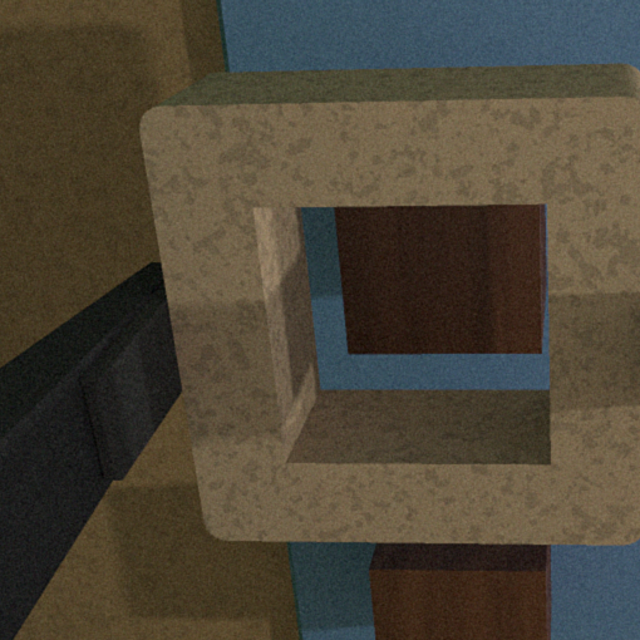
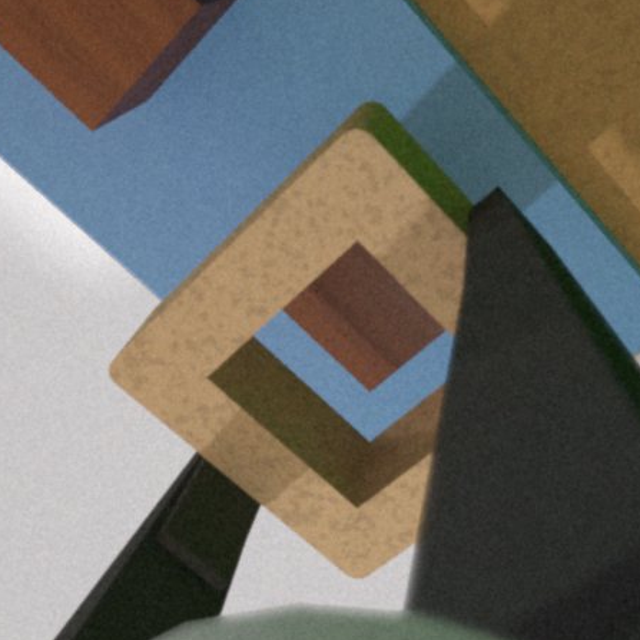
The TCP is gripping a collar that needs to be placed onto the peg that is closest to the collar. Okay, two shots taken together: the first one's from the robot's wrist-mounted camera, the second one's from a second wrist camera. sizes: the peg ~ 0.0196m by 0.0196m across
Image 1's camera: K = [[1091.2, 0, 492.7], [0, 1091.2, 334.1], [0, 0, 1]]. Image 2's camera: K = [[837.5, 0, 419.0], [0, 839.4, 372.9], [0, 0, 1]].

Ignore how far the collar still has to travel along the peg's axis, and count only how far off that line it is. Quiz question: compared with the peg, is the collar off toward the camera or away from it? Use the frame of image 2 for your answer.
Away from it

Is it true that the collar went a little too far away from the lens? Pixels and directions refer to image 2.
Yes

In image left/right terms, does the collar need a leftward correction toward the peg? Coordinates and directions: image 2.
Yes

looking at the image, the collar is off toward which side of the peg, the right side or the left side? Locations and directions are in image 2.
the right side

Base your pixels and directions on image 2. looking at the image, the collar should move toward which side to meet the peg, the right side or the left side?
the left side
